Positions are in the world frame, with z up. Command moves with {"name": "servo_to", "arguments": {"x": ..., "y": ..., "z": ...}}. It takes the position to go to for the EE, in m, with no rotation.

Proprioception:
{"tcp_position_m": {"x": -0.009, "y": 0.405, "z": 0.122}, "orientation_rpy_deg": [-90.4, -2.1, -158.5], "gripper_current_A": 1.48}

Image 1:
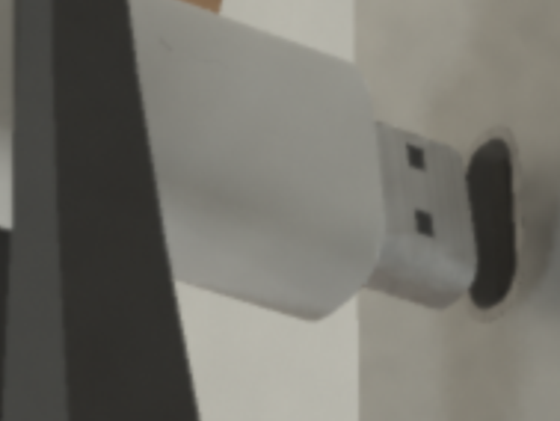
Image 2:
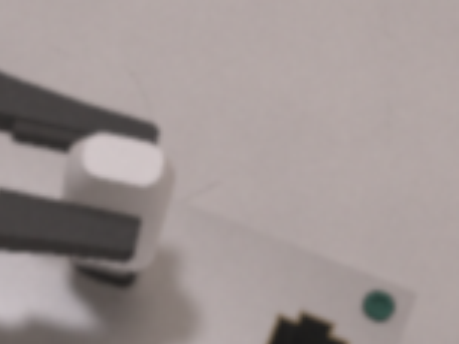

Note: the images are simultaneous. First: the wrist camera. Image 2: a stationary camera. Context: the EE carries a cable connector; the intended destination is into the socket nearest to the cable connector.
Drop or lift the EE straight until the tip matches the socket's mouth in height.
{"name": "servo_to", "arguments": {"x": -0.009, "y": 0.405, "z": 0.119}}
